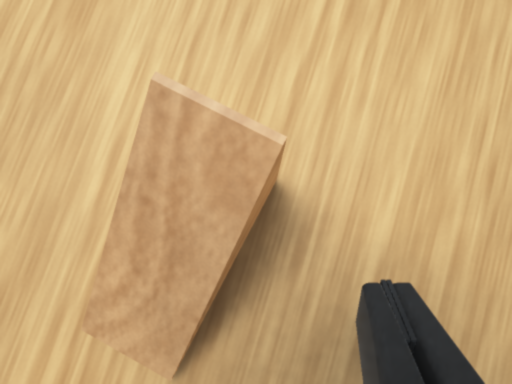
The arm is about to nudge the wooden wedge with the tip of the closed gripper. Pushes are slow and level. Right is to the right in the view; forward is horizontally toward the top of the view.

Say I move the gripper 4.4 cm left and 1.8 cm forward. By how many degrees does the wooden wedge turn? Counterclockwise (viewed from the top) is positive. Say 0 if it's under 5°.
0

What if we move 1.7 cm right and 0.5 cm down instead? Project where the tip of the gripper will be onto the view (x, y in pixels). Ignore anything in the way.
(441, 297)
